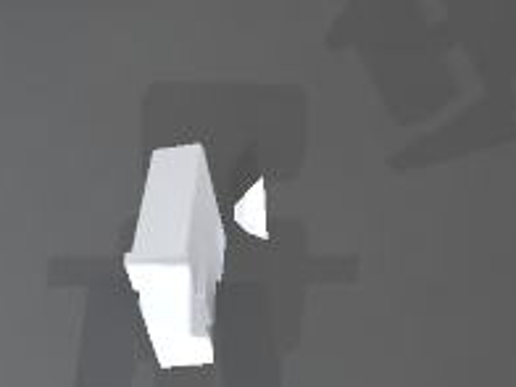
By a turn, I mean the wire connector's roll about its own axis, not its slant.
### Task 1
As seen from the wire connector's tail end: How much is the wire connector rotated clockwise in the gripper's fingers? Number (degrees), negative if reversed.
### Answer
-16
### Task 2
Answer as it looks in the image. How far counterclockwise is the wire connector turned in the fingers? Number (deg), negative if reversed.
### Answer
+16
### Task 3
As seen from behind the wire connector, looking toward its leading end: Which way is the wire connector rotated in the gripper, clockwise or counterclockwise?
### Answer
counterclockwise
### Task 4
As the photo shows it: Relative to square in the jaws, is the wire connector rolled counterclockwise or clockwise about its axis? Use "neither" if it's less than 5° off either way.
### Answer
counterclockwise
